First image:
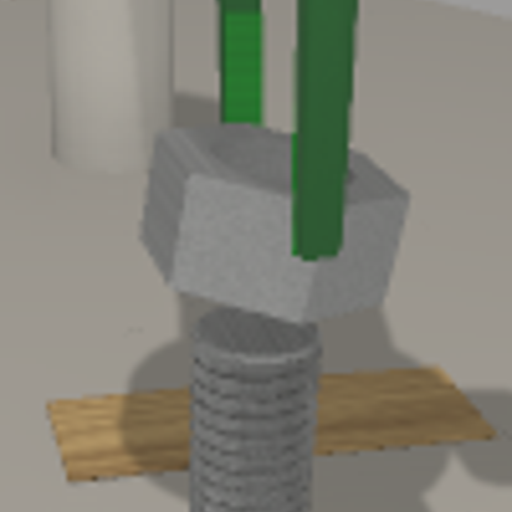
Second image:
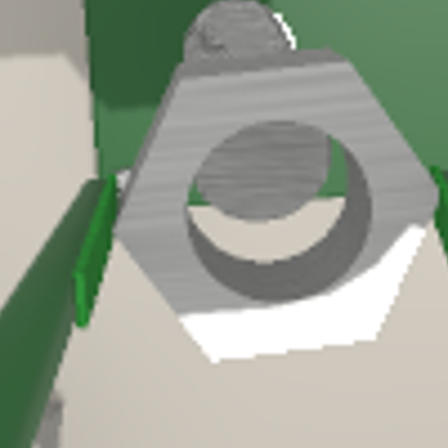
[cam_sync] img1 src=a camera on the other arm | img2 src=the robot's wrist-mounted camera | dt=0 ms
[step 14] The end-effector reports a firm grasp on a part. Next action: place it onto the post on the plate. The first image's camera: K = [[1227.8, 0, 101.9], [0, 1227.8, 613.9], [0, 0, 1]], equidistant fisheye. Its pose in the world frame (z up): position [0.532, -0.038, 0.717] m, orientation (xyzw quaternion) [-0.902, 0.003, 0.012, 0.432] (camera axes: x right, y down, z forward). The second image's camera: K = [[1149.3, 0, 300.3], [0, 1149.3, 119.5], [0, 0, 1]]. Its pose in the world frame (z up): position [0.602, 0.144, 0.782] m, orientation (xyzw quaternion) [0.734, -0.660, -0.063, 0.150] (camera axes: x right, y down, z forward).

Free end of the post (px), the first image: (257, 328)
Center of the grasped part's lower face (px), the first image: (259, 270)
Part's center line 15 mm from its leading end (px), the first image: (279, 174)
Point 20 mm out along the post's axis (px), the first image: (262, 202)
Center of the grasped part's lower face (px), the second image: (266, 181)
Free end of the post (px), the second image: (260, 156)
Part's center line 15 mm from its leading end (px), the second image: (278, 208)
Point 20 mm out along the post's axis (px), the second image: (273, 213)
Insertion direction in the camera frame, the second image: [-0.11, -0.30, 0.95]
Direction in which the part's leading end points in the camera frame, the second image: [-0.12, -0.15, 0.98]
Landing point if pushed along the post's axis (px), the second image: (260, 156)
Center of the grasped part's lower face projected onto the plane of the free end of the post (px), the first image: (257, 328)
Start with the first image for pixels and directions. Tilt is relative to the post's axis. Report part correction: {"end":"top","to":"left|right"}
{"end":"top","to":"left"}
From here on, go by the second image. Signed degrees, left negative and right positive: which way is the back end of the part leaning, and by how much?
+2°
